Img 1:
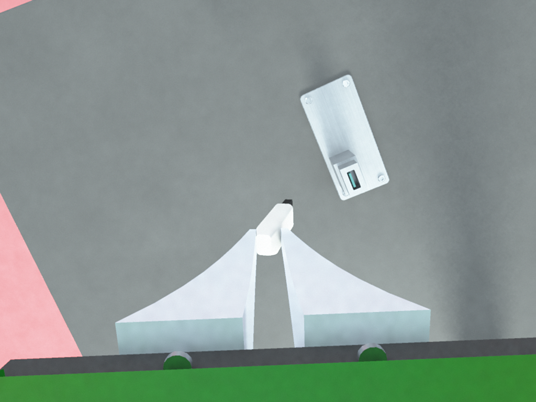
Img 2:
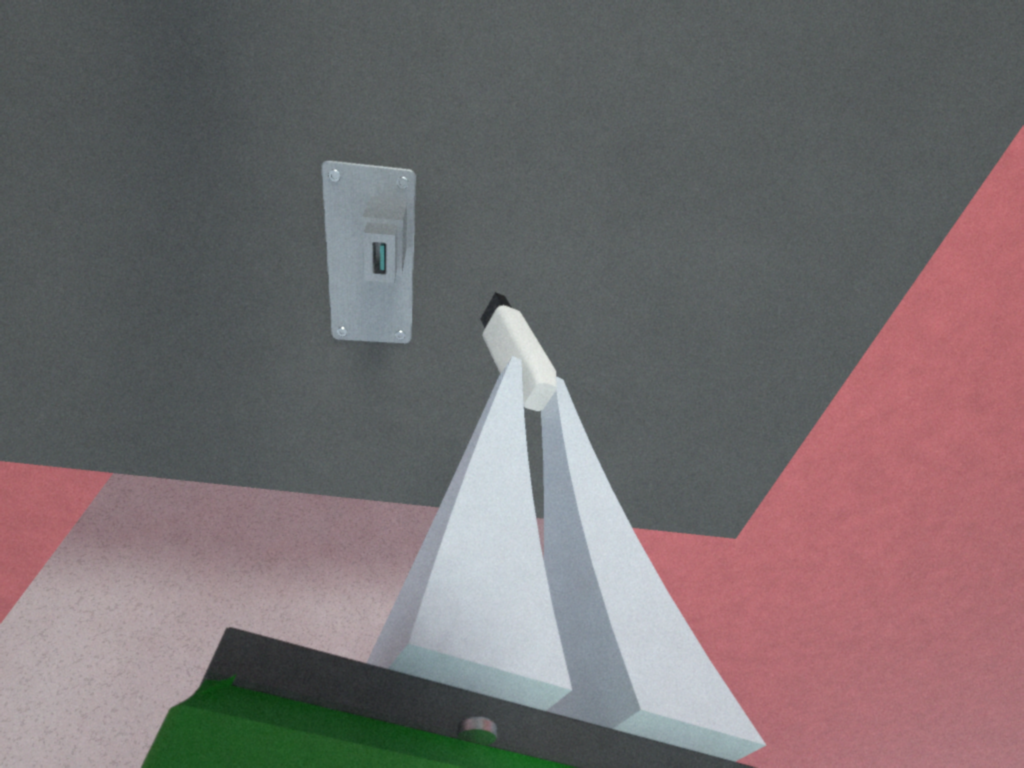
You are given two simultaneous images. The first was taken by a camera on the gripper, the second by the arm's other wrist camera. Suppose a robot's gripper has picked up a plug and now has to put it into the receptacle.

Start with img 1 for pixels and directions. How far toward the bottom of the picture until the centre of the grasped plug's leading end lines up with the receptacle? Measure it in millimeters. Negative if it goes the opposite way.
-12.5
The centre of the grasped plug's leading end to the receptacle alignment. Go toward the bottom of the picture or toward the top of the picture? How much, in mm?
up, 12.5 mm
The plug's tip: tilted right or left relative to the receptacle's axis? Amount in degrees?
right, 12°
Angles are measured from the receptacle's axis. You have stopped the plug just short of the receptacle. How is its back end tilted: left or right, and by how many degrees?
Left, 12°
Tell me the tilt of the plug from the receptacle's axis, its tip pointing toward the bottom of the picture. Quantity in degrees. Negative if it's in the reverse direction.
-1
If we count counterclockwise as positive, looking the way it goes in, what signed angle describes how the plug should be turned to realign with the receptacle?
22°
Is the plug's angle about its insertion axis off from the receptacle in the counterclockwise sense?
No.
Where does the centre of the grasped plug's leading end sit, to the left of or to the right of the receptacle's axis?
left
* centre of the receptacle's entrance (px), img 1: (353, 180)
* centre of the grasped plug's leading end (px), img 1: (288, 209)
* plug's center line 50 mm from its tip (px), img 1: (265, 242)
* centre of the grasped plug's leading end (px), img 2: (492, 307)
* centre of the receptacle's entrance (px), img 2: (379, 258)
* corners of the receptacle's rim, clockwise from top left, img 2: (372, 241), (386, 242), (386, 274), (372, 273)
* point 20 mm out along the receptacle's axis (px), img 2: (373, 278)
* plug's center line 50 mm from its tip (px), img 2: (537, 391)
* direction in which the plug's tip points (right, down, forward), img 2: [-0.29, -0.60, 0.75]
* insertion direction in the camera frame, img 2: [-0.10, -0.55, 0.83]
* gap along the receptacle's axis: 25.4 mm
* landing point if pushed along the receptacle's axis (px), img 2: (487, 280)
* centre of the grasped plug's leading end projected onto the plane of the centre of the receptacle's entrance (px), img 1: (289, 197)
